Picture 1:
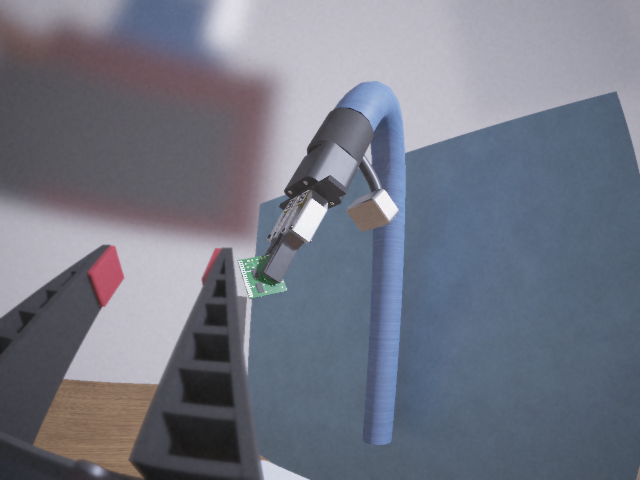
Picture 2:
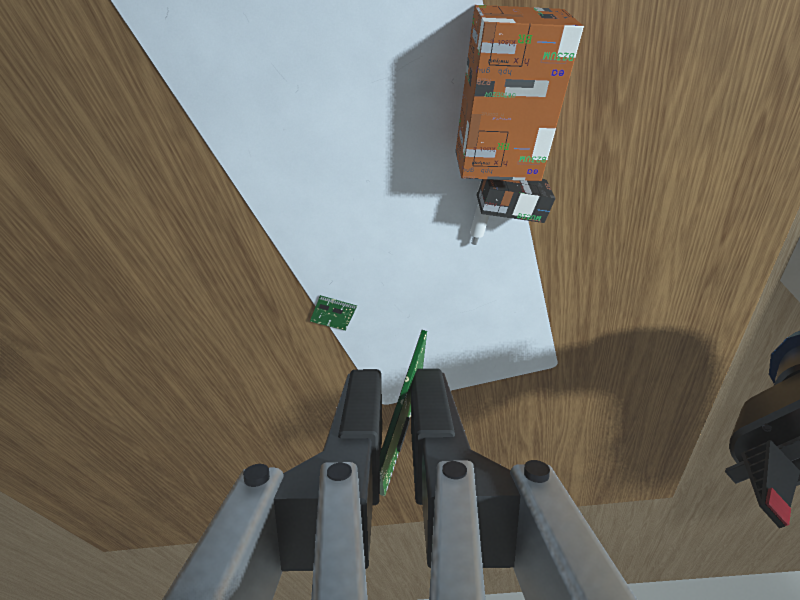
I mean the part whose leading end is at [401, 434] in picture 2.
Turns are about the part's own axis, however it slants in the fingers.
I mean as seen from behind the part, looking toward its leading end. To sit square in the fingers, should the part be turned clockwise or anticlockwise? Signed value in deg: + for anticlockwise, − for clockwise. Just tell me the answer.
19
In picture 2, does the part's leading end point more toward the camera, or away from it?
away
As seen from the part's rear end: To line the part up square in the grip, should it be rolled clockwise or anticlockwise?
anticlockwise
